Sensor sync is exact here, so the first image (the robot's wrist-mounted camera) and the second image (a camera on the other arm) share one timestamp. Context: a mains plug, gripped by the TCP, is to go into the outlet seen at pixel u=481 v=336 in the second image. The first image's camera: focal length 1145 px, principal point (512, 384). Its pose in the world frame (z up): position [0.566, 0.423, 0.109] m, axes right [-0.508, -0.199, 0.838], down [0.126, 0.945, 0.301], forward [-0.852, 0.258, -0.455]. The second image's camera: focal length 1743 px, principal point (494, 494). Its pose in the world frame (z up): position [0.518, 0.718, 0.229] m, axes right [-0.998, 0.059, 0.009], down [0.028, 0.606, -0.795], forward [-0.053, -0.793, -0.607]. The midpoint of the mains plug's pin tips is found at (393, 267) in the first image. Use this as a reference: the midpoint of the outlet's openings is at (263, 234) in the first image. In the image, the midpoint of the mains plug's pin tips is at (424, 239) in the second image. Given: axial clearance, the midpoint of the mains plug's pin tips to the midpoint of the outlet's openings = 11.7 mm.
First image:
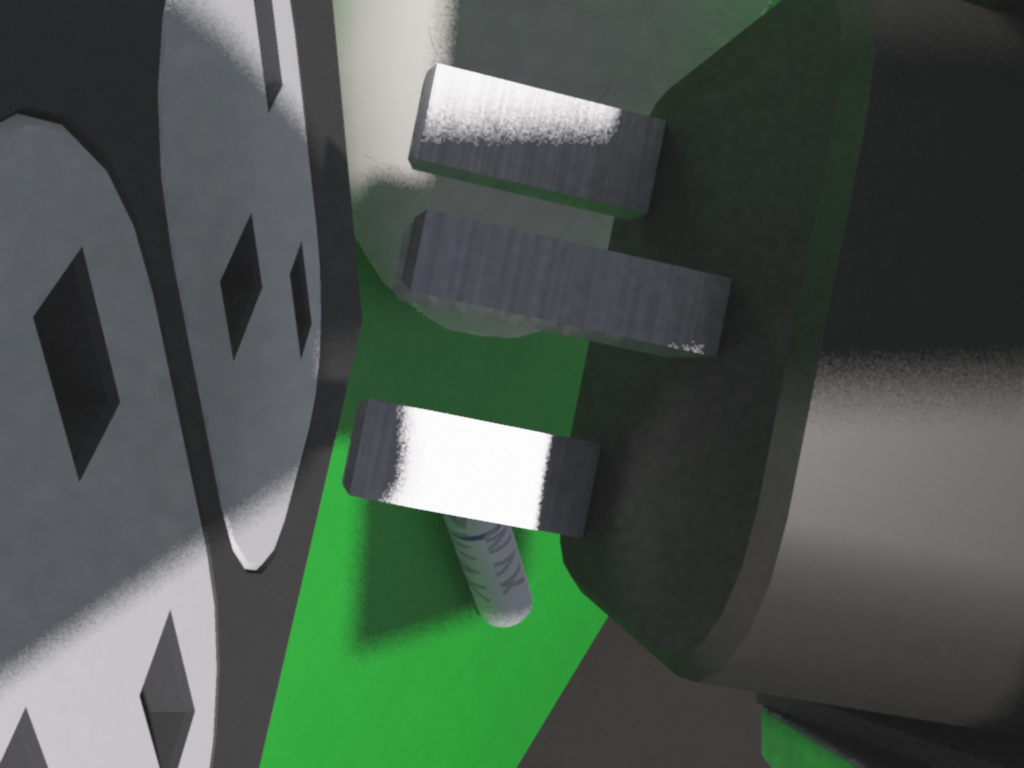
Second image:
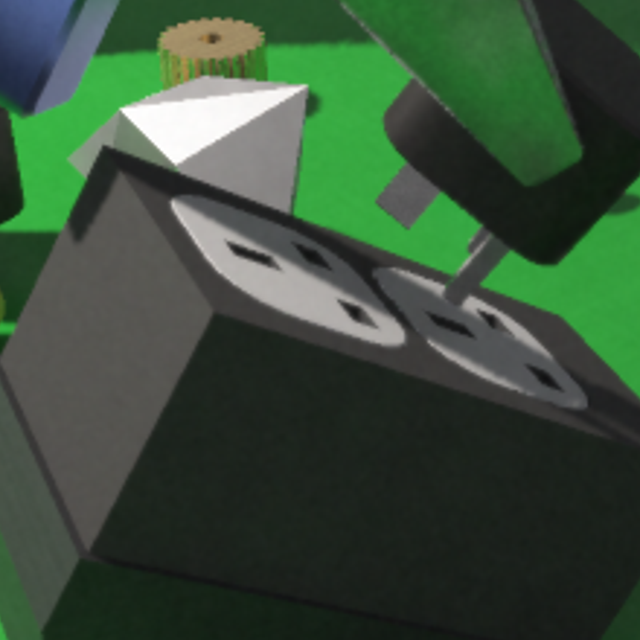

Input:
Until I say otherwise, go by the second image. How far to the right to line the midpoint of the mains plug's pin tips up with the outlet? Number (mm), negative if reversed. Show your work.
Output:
Leading end at (424, 239), outlet at (481, 336)
Gap along the axis ≈ 11.7 mm
Pushed straight in, it lands at (394, 293)
Its miss has a component of 96.5 px to the left
Scale that way ≈ 5.34 px/mm
Offset = 96.5 / 5.34 = 18.1 mm
Answer: 18.1
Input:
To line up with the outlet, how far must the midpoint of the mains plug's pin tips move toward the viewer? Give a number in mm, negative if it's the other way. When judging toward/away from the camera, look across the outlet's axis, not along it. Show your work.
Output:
The second image: leading end at (424, 239), outlet at (481, 336)
The first image: leading end at (393, 267), outlet at (263, 234)
Let g be the gap along the axis, d the offset away from the second image's camera, and s the offset to the right in the second image
s ≈ -18.1 mm
In the second image it looks 9.9 mm out along the axis: 0.97 g + 0.25 d + 0.01 s = 9.9
In the first image it looks 1.9 mm across the axis (down is positive): -0.99 d + 0.16 s = 1.9
Solving: g = 11.6 mm, d = -4.8 mm
Answer: -4.8
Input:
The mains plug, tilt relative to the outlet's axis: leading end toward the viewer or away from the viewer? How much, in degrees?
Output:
away, 11°
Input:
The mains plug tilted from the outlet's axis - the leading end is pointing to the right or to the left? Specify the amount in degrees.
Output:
left, 11°
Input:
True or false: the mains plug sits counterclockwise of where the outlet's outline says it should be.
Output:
False.
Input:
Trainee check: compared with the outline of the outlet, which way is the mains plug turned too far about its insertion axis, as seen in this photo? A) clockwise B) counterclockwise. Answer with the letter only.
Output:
A
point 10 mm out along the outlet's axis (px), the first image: (399, 234)
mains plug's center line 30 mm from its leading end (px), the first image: (869, 371)
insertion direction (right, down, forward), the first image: [-1.00, 0.00, 0.01]
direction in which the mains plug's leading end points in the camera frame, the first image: [-0.97, -0.20, -0.17]
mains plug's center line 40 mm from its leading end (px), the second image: (562, 79)
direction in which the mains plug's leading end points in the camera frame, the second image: [-0.62, 0.62, 0.48]
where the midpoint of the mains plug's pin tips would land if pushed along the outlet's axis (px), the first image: (191, 267)
